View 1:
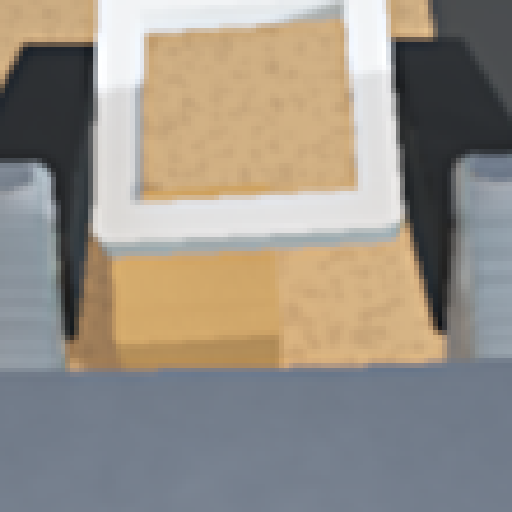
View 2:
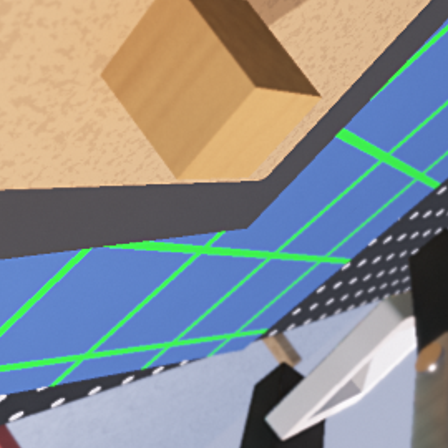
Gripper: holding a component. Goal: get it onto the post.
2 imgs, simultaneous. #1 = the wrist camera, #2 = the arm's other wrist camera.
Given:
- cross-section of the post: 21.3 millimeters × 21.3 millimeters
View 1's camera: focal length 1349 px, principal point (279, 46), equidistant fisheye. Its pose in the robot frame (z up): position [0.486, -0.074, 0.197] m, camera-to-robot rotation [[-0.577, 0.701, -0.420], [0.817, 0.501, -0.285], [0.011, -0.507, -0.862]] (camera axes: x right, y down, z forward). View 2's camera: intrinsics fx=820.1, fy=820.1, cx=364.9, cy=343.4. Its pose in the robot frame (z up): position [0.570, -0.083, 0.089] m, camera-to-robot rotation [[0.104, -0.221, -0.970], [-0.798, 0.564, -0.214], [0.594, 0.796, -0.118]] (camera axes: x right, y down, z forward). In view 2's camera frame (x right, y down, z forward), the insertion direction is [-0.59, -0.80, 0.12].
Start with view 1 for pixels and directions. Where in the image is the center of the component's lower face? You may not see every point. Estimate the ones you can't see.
(246, 116)
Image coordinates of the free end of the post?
(193, 262)
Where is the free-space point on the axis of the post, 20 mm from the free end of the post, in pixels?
(185, 200)
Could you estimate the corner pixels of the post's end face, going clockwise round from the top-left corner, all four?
(109, 193), (268, 183), (282, 333), (115, 345)
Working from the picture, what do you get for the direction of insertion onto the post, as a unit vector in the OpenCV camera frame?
[-0.01, 0.51, 0.86]
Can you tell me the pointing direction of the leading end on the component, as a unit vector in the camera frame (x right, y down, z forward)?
[0.06, 0.49, 0.87]
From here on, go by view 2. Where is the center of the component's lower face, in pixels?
(360, 345)
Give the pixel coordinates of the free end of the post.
(251, 137)
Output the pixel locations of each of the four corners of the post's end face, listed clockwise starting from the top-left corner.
(255, 87), (322, 97), (248, 177), (176, 179)
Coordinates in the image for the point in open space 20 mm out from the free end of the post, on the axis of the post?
(320, 228)
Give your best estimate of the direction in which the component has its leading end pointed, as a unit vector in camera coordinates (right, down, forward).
[-0.64, -0.75, 0.16]
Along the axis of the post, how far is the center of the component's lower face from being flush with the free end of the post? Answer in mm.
39.7 mm
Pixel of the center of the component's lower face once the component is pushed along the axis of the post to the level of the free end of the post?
(226, 166)
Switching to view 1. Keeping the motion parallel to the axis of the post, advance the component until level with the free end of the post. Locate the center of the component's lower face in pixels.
(250, 256)
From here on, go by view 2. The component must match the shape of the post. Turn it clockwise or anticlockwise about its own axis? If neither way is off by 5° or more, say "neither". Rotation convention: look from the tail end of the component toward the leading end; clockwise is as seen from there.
neither
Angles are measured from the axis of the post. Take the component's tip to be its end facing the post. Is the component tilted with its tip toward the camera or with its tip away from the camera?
It's tilted 2° with its tip away from the camera.
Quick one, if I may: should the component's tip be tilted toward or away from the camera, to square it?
Toward
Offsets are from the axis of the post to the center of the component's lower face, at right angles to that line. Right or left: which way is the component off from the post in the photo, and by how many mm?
Left, 6.5 mm
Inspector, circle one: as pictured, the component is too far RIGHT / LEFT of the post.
Left
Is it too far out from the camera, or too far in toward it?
Too far out from the camera, 3.5 mm.
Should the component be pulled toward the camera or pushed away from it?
pulled
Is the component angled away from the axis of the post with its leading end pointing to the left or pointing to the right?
Left
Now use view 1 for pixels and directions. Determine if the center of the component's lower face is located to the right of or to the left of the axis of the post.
Right
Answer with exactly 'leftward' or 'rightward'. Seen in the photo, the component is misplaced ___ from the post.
rightward
